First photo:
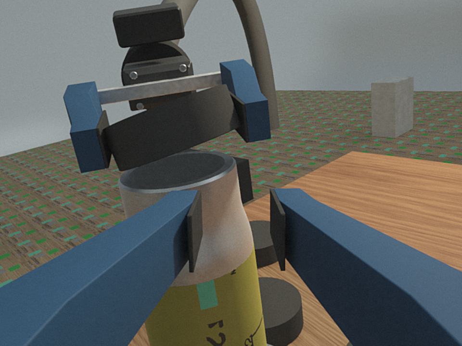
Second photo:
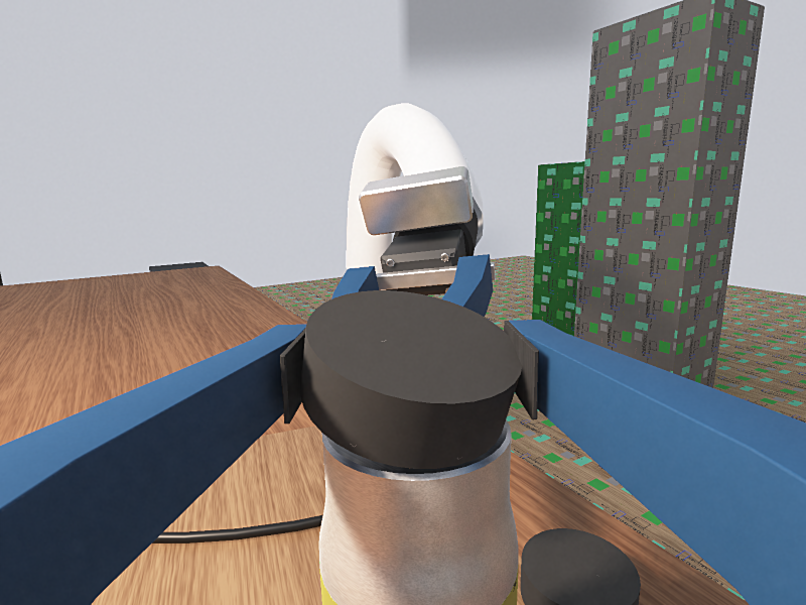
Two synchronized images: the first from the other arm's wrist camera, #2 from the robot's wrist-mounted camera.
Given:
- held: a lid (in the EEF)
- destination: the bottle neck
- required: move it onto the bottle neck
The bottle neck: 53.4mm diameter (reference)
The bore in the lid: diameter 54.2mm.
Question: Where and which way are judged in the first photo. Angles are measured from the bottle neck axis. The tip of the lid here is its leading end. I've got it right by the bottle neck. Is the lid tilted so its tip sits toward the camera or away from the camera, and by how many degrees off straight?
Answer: Tip toward the camera, 11.4°

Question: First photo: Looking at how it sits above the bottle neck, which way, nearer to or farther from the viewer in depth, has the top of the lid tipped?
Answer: Away from the viewer

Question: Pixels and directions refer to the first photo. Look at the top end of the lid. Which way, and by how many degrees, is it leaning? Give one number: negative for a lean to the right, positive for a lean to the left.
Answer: +11.1°

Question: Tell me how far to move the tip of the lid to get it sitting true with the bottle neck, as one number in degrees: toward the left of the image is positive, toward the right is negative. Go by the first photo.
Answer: 11.1°

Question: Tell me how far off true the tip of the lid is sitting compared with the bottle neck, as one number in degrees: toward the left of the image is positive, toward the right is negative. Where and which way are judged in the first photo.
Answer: -11.1°

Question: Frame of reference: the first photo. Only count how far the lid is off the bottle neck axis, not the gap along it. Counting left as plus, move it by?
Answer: 3.3 mm

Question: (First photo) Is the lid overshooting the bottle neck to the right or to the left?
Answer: right
